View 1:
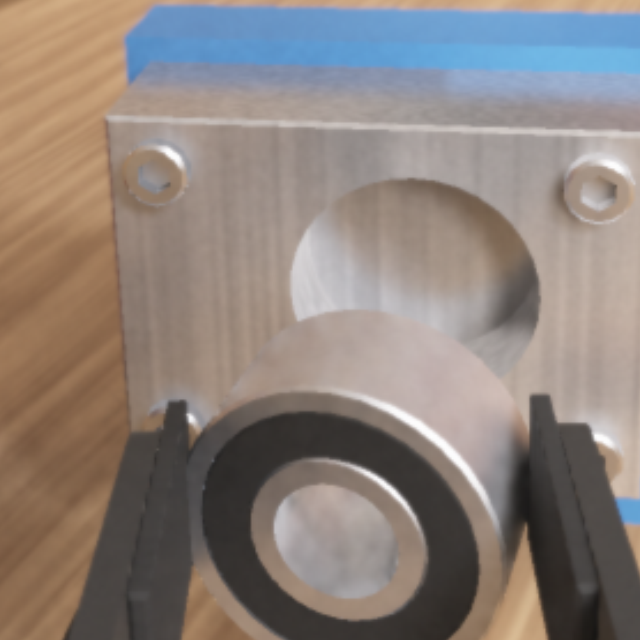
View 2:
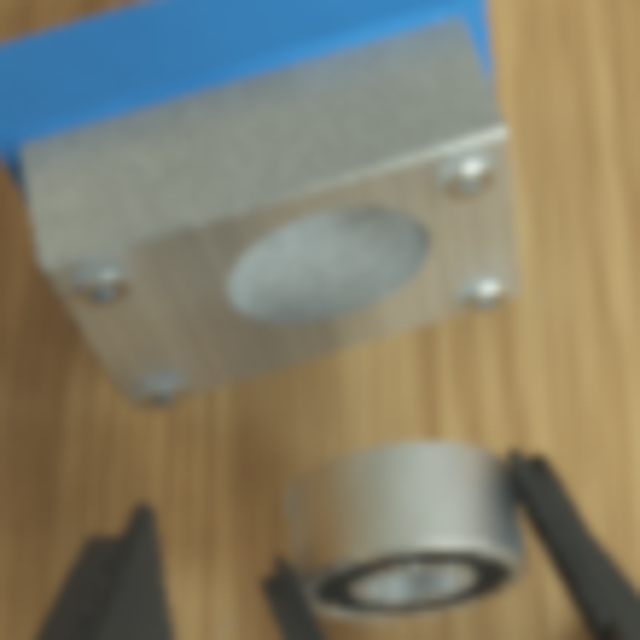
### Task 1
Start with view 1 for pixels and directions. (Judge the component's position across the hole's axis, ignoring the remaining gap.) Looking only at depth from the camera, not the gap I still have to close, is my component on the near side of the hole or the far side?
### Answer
It's on the near side.

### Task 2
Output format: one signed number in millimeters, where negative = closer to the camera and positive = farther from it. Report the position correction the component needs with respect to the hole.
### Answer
2

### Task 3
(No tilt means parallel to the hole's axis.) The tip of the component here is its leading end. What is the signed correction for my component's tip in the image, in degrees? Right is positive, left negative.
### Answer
-10°

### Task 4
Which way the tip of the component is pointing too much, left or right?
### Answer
It points too much to the right.

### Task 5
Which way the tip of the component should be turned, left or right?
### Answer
It should be turned to the left.

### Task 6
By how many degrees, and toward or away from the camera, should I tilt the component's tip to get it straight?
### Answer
2 degrees, away from the camera.
